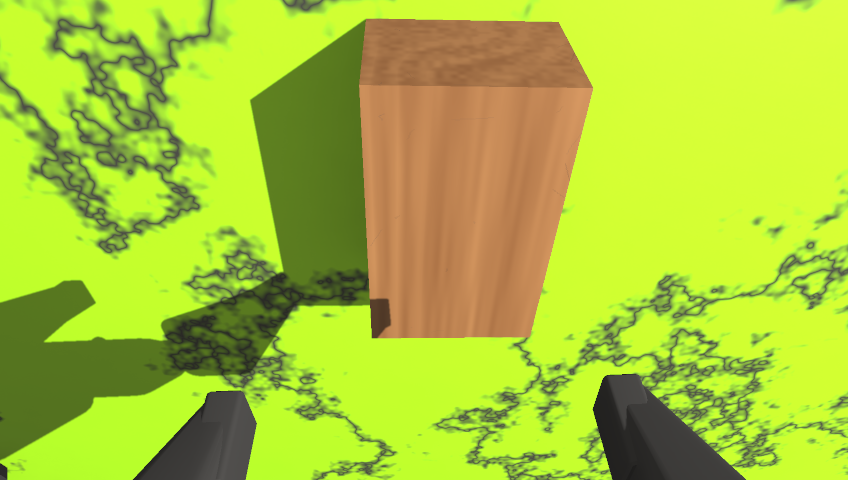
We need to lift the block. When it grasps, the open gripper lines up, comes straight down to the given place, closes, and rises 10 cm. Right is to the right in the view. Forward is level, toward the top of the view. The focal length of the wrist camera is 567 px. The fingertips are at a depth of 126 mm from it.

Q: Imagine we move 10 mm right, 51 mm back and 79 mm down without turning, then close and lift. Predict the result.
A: It's held firmly, and lifts cleanly.

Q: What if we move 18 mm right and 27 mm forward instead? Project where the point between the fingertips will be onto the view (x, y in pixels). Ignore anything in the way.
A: (519, 319)

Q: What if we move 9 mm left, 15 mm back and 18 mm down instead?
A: (387, 371)

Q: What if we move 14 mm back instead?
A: (424, 429)

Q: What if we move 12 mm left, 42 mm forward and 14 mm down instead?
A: (358, 214)
